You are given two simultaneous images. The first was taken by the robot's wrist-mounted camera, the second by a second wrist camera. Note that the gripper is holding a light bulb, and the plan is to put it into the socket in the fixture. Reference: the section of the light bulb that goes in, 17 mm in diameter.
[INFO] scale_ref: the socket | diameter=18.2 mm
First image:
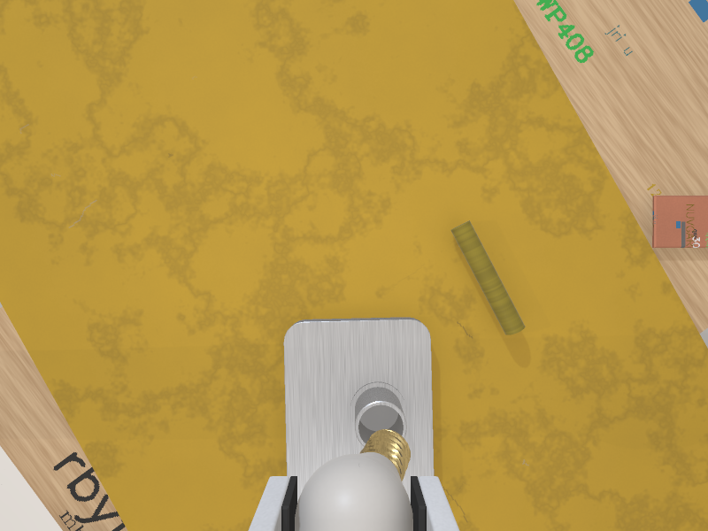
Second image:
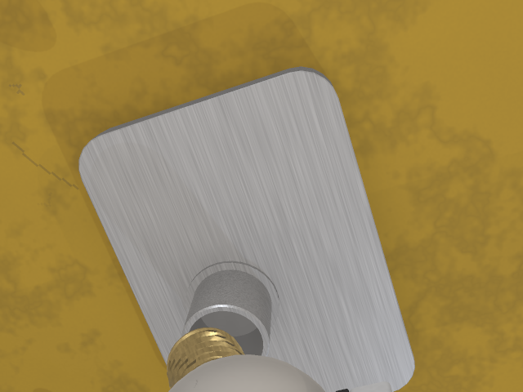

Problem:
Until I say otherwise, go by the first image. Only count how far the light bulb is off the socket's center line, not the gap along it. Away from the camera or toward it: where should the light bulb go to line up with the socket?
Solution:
Toward it

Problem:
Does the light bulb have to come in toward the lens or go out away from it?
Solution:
in

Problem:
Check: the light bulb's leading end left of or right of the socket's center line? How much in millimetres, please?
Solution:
1.6 mm right

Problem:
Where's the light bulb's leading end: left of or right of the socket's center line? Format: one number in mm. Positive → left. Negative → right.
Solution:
-1.6

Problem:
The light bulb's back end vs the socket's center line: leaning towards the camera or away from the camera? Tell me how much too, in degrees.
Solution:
1 degree away

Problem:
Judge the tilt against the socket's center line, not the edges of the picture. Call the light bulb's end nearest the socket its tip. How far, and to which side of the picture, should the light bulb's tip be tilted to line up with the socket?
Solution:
21° to the left

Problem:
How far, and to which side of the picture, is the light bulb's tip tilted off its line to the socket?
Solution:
21° to the right
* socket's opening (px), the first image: x=381, y=427
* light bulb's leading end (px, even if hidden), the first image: x=389, y=449
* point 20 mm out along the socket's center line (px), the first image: x=385, y=452
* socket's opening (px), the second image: x=225, y=344
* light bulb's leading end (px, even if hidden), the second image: x=204, y=362
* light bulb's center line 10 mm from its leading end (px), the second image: x=213, y=383
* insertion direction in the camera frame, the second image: [0.05, -0.34, 0.94]
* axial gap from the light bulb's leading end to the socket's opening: 10.9 mm
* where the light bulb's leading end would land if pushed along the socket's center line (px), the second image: x=210, y=333
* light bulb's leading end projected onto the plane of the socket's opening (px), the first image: x=386, y=436

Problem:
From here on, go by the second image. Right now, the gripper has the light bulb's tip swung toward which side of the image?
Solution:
Left

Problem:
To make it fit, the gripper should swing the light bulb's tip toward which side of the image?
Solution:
Right
